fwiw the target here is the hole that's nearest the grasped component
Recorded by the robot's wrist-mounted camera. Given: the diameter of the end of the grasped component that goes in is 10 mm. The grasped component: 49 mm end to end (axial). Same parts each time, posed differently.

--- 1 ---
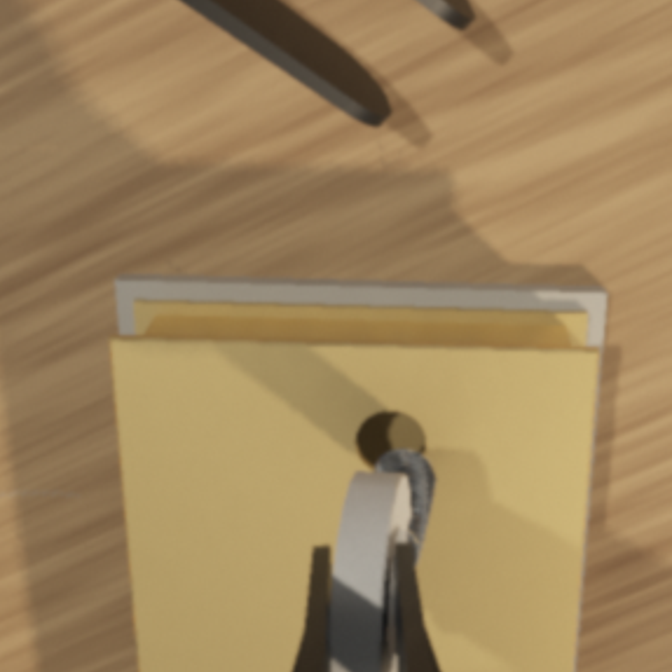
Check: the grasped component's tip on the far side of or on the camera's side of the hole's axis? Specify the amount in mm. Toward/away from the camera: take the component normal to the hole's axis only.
3.0 mm to the far side
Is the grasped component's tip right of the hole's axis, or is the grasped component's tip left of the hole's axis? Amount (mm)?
2.5 mm right
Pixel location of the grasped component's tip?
(404, 476)
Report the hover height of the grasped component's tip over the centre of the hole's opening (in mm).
5.3

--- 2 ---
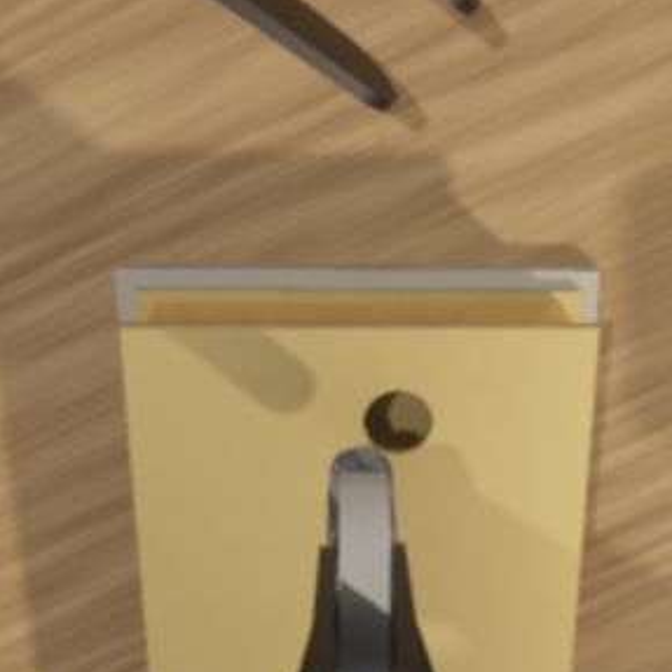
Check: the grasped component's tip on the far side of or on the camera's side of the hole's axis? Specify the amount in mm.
3.4 mm to the far side
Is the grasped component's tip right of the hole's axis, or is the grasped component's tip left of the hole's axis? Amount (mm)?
6.3 mm left
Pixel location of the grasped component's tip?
(360, 472)
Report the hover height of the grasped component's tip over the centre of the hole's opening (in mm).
9.9

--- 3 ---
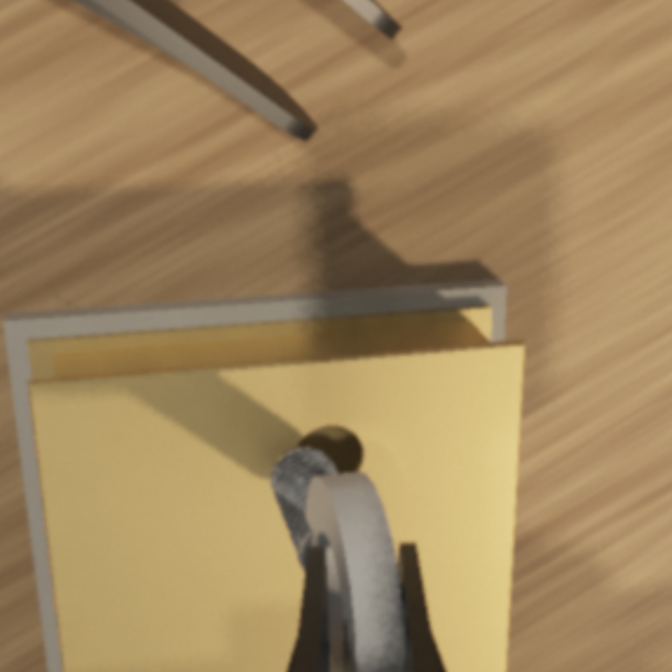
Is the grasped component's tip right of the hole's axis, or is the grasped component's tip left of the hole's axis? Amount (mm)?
4.8 mm left
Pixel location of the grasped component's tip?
(302, 475)
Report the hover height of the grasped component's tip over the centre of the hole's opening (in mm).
2.9

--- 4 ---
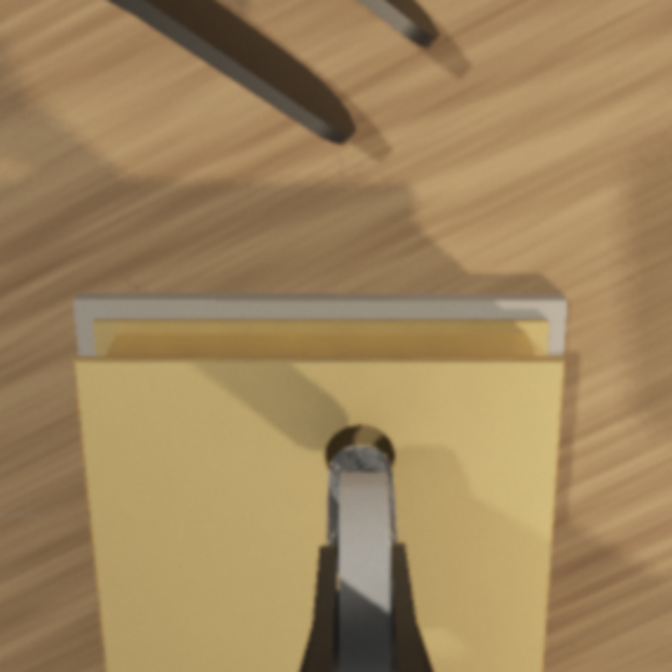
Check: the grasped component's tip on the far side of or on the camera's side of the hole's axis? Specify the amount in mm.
0.0 mm
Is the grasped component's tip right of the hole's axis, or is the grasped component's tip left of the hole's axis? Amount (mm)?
0.0 mm
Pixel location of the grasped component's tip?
(360, 472)
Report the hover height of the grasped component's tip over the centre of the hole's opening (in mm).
5.5

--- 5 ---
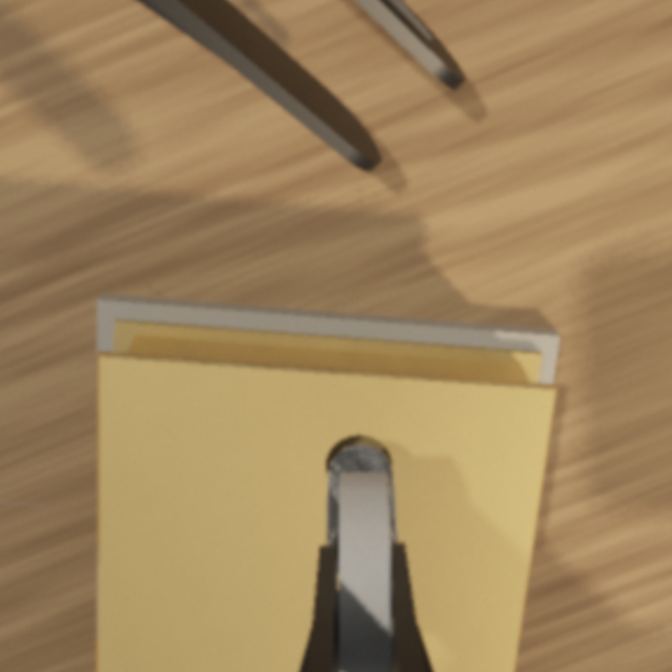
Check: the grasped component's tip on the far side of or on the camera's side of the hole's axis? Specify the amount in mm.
6.2 mm to the camera's side
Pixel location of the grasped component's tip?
(360, 472)
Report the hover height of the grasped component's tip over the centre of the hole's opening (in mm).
16.1

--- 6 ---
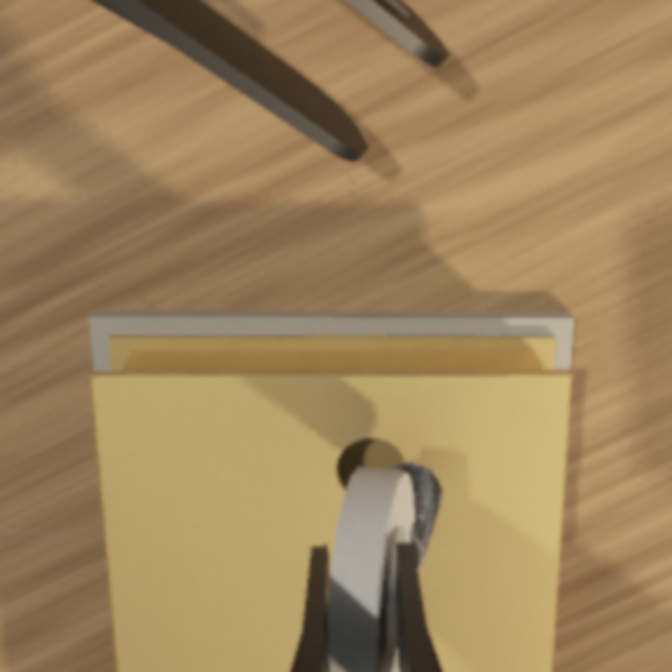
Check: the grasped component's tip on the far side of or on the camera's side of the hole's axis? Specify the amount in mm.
0.4 mm to the far side
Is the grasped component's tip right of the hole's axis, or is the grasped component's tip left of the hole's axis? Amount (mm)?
6.0 mm right
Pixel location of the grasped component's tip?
(411, 490)
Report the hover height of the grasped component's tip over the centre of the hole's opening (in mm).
7.7

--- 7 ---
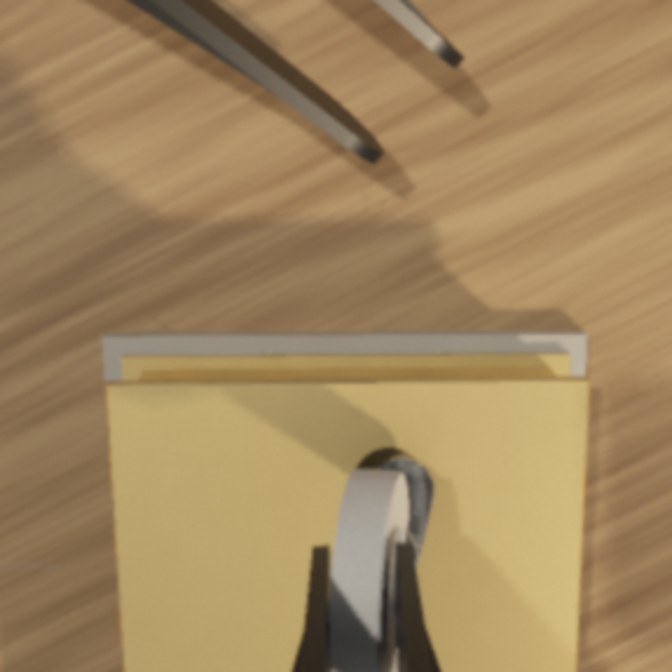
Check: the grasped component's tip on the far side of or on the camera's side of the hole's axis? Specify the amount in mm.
0.2 mm to the camera's side
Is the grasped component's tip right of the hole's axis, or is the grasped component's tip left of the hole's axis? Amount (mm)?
2.1 mm right
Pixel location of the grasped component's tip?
(403, 486)
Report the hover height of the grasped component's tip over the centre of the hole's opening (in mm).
3.8
